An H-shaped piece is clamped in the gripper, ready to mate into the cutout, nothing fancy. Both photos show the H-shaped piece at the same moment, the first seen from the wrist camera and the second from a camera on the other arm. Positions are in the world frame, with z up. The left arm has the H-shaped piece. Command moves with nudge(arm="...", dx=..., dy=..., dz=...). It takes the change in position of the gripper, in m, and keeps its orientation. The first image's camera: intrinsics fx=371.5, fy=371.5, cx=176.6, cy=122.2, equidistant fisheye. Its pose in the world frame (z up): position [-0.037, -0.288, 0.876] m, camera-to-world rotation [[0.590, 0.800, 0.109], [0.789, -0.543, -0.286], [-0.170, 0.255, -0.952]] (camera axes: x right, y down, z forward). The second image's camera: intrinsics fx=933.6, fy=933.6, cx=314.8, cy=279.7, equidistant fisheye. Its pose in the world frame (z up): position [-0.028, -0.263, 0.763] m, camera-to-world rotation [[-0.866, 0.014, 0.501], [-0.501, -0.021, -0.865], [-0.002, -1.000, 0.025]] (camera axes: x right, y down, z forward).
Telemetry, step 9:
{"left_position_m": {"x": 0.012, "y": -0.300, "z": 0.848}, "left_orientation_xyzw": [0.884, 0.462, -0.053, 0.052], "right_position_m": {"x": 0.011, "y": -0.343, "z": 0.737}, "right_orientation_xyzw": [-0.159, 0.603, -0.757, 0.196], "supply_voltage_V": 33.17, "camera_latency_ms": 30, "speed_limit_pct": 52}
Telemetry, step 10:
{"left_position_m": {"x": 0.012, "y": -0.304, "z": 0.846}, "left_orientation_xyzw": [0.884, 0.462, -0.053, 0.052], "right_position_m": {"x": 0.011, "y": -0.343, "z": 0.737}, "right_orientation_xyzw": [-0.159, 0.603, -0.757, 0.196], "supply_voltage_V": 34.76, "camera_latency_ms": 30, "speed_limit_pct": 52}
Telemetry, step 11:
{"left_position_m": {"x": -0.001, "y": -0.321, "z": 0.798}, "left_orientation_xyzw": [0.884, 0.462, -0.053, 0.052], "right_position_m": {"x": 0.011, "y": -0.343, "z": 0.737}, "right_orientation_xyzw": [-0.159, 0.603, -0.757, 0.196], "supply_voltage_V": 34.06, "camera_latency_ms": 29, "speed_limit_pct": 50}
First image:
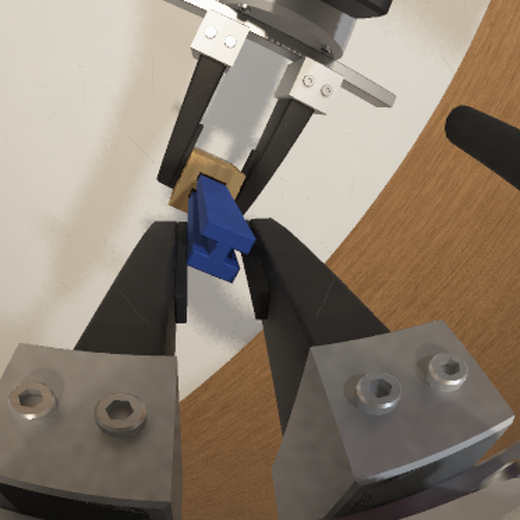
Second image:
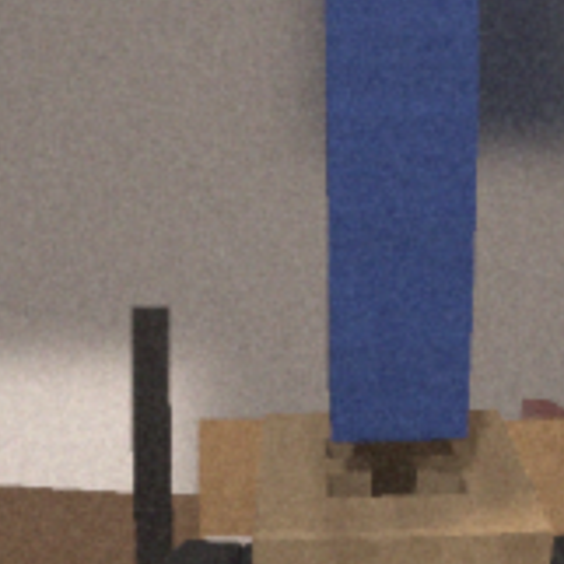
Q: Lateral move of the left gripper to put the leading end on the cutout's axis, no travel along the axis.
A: nudge(arm="left", dx=0.000, dy=0.000, dz=0.000)
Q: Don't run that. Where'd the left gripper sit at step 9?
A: {"x": 0.012, "y": -0.300, "z": 0.848}
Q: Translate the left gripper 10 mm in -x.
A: nudge(arm="left", dx=-0.010, dy=0.000, dz=0.000)
